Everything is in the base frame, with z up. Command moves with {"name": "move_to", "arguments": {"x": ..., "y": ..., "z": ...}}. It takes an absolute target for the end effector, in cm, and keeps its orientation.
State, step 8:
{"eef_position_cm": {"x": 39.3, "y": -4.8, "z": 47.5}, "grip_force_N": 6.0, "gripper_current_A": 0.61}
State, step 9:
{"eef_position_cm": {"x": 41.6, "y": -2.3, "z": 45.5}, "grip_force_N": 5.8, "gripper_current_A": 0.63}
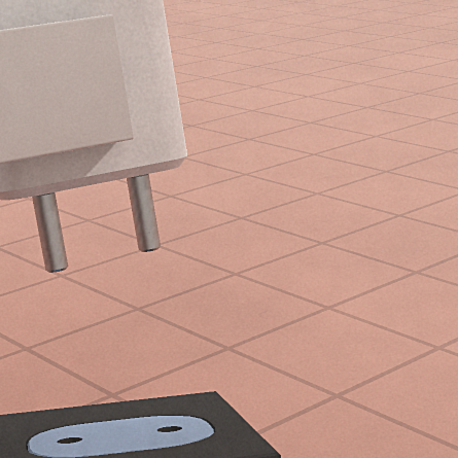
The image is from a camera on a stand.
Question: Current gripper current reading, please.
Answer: 0.63 A
